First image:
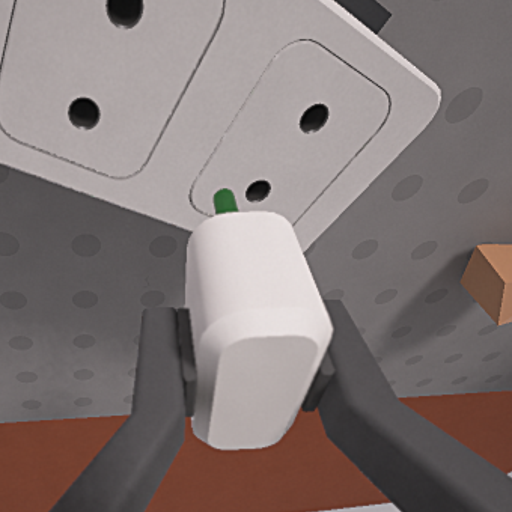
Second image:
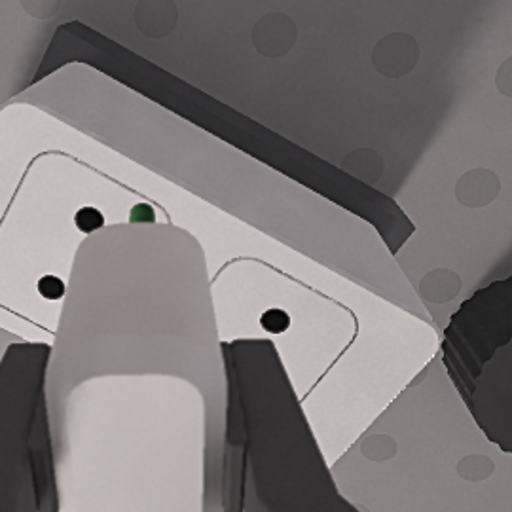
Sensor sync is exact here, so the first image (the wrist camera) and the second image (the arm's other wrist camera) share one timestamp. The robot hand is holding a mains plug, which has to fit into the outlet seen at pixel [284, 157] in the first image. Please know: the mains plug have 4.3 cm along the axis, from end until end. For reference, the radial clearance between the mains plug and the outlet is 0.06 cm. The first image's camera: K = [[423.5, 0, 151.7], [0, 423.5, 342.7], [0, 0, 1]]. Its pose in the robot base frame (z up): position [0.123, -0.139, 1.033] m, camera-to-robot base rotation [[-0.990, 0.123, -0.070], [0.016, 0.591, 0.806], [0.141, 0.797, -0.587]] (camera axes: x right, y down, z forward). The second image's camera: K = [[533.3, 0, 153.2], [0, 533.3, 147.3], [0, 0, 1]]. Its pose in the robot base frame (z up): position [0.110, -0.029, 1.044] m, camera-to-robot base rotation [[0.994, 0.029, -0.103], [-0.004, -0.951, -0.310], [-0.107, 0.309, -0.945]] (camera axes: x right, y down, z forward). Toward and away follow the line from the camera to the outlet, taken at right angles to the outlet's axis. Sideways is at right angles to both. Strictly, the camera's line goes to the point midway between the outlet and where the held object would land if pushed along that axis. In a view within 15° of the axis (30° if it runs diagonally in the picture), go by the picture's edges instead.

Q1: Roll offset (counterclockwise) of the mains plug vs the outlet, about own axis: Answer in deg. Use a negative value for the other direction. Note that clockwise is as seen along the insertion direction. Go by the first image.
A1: 30
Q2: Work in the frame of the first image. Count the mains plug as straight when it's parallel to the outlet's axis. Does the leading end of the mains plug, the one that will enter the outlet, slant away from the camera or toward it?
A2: away
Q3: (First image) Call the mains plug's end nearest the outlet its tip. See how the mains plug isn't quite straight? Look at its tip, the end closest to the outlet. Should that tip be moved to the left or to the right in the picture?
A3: Left
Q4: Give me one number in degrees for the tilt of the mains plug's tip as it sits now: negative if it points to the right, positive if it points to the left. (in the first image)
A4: -4°
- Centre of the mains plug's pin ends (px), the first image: [219, 235]
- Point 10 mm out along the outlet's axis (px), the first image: [299, 182]
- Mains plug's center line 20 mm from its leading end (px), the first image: [232, 298]
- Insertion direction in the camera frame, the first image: [-0.14, -0.80, 0.59]
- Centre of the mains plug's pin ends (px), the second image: [143, 259]
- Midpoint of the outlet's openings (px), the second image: [69, 254]
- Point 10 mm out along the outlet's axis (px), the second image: [56, 280]
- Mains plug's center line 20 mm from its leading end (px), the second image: [142, 337]
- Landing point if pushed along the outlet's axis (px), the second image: [152, 223]
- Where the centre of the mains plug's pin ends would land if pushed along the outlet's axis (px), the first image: [205, 196]
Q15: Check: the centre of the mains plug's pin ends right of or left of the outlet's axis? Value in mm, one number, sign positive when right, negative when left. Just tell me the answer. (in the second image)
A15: 14
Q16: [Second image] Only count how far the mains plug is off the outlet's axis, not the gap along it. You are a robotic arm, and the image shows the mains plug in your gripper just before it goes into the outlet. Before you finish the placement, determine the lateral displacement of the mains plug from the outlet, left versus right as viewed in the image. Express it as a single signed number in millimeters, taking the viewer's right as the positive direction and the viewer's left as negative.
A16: +14 mm
